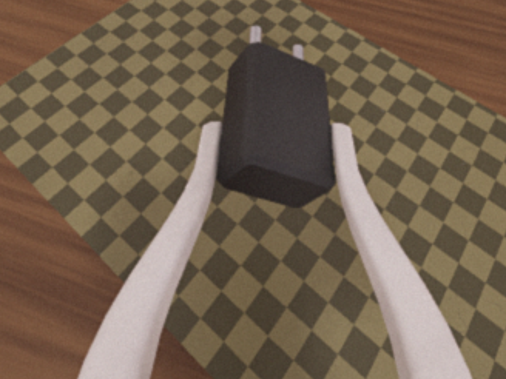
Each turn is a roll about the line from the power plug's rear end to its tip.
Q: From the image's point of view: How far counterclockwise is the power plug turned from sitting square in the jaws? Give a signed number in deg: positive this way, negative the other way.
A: -32
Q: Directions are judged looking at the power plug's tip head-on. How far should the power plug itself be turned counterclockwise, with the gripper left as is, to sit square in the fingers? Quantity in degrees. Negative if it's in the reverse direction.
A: -32
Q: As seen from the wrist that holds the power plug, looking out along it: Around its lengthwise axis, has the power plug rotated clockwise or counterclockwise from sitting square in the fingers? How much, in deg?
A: 32 degrees clockwise
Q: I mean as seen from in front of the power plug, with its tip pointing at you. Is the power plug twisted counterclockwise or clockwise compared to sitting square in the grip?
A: counterclockwise
